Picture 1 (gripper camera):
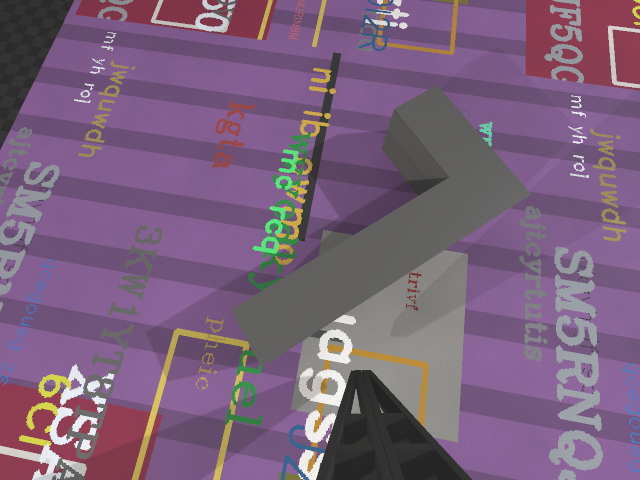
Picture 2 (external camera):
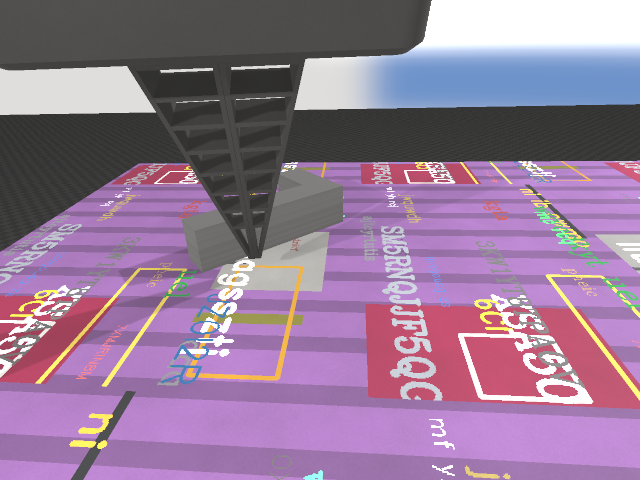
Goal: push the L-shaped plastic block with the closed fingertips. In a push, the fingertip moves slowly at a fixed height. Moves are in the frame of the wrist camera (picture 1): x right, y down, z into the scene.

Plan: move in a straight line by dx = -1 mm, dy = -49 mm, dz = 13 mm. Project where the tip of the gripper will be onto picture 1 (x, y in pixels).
(355, 245)

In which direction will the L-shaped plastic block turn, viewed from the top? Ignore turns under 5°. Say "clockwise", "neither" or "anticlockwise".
clockwise

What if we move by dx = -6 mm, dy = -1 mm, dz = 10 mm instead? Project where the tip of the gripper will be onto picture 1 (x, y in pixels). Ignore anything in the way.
(342, 362)

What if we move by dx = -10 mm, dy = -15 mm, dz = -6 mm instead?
(333, 341)

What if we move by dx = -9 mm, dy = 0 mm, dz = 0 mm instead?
(336, 376)

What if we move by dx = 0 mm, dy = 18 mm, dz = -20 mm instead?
(369, 461)
